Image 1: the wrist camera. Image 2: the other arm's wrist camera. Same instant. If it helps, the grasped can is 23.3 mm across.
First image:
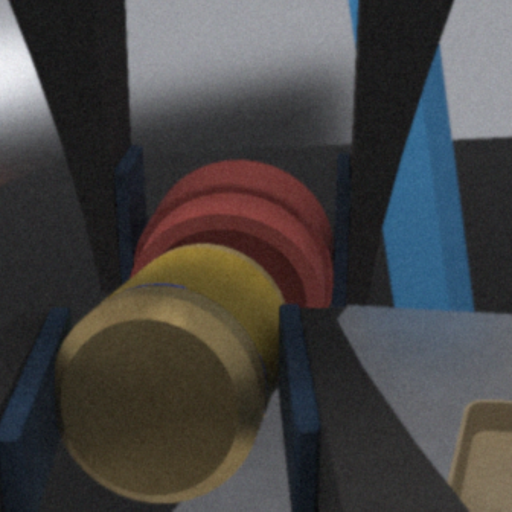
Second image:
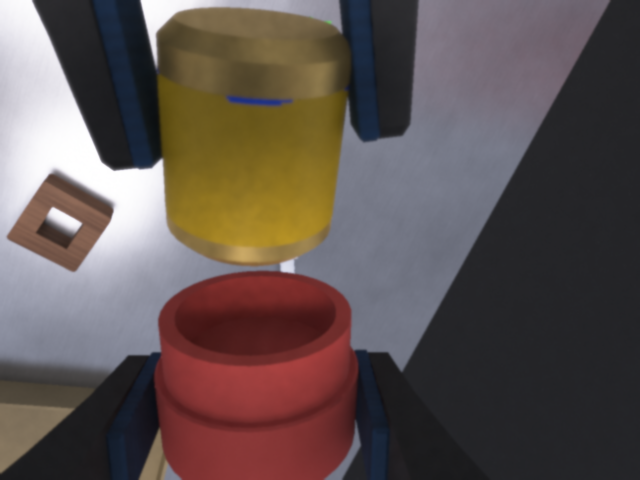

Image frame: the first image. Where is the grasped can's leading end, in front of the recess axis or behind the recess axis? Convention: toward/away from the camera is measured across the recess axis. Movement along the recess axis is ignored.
in front
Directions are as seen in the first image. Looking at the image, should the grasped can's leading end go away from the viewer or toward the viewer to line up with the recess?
away
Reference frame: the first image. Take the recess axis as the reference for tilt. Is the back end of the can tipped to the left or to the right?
left
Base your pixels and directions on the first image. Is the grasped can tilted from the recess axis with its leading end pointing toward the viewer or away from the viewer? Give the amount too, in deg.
away, 9°
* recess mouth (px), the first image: (224, 306)
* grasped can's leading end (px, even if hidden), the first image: (209, 322)
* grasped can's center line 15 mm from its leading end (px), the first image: (181, 361)
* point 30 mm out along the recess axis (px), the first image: (193, 417)
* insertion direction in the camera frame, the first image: [0.05, -0.28, 0.96]
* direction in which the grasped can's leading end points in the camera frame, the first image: [0.13, -0.10, 0.99]
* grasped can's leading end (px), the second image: (249, 228)
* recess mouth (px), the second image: (256, 310)
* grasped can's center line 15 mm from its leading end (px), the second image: (253, 130)
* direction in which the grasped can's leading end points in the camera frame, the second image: [-0.10, 0.85, 0.52]
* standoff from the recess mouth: 17.0 mm
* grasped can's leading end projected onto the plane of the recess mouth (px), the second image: (253, 330)
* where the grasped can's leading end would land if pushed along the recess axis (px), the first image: (225, 270)
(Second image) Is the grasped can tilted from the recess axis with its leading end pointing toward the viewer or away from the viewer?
away
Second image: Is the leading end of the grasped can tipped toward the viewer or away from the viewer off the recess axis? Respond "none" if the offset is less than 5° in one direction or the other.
away
